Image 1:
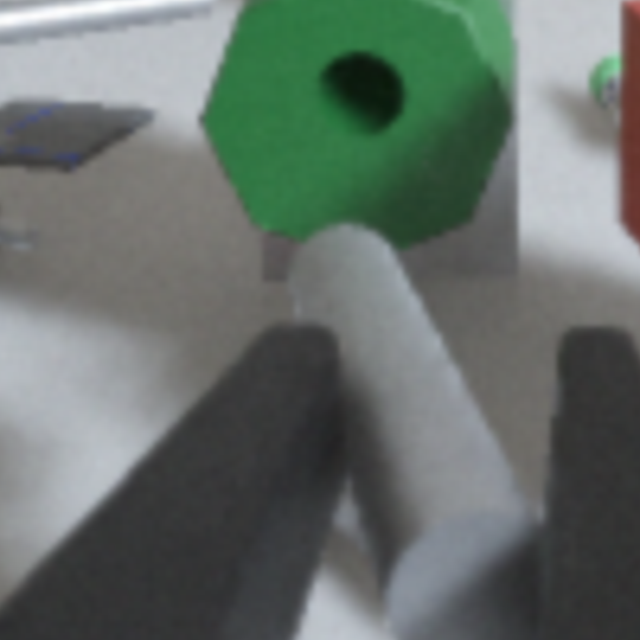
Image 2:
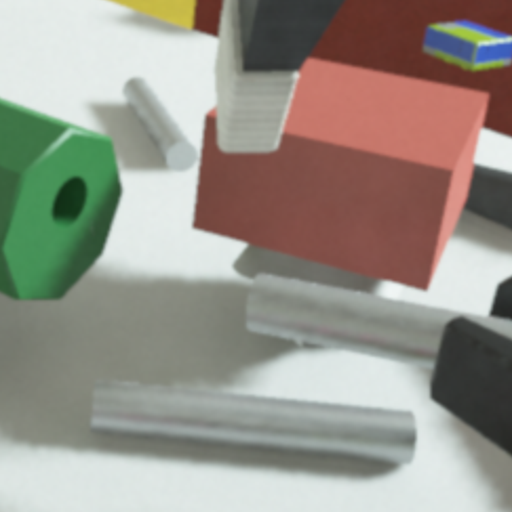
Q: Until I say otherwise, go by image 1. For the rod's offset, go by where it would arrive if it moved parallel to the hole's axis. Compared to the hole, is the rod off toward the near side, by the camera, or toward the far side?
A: Toward the far side, 5 mm.

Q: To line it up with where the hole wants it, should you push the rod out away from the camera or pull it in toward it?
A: Pull in

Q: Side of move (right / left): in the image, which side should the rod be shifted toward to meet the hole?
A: Left

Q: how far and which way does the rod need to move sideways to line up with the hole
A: 4 mm left

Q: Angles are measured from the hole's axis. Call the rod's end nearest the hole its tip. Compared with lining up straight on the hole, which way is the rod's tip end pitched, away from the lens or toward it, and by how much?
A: Away from the lens, 9°

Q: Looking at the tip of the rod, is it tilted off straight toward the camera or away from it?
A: Away

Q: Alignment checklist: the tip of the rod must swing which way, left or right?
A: right

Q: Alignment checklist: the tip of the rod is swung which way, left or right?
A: left

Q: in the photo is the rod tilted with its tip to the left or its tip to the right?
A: left
